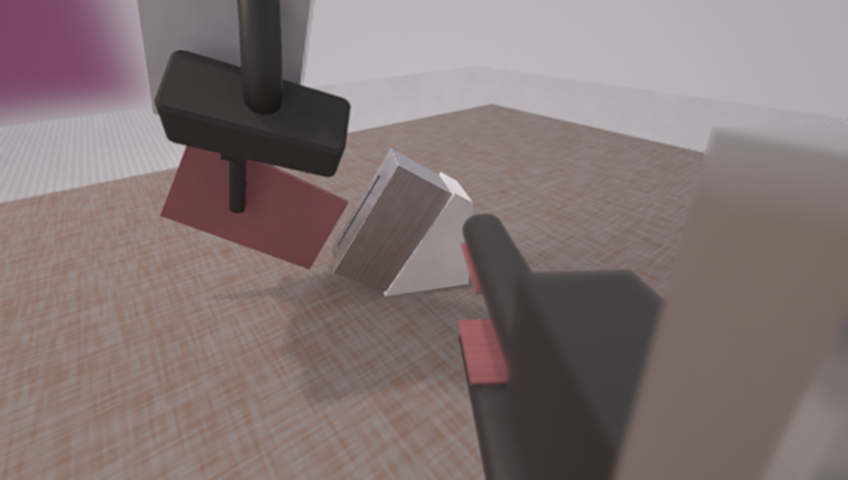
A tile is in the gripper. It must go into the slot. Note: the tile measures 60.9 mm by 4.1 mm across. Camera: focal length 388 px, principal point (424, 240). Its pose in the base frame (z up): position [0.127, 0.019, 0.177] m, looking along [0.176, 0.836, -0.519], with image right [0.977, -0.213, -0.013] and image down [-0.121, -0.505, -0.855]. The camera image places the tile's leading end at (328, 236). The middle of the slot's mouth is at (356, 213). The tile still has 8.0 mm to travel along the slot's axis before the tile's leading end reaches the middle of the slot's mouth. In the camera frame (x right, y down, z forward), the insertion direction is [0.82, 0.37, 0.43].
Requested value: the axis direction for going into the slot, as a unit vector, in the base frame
[0.83, 0.00, -0.56]
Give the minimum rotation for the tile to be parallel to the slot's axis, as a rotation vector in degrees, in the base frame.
[0, 0, 0]
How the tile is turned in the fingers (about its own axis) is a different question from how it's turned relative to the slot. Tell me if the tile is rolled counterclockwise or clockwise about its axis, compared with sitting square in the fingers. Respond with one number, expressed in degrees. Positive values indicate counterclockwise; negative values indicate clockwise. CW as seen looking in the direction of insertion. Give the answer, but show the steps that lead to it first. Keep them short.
Across its leading end, its midline runs from (309, 268) to (348, 202)
Square in the fingers, that would run from (310, 261) to (348, 207)
So it's rolled about 14° counterclockwise
Answer: 14
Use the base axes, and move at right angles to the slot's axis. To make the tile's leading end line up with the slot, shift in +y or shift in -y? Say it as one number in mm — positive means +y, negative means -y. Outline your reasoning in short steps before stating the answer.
Move down in the image ≈ -22.8 mm, along [-0.50, -0.42, -0.75]
Move away from the camera ≈ -15.4 mm, along [-0.23, 0.91, -0.35]
y: -22.8 × -0.42 + -15.4 × 0.91 = -4.4 mm
Answer: -4.4
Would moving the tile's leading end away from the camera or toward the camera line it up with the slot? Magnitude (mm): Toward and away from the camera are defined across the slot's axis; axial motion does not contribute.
Can't tell exactly from this view: somewhere between 17.0 mm toward and 6.0 mm toward. A closer look or another angle would help.
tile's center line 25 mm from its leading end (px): (294, 222)
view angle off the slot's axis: 75°
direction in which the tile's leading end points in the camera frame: [0.82, 0.37, 0.43]
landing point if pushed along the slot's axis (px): (338, 240)
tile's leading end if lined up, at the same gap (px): (346, 208)
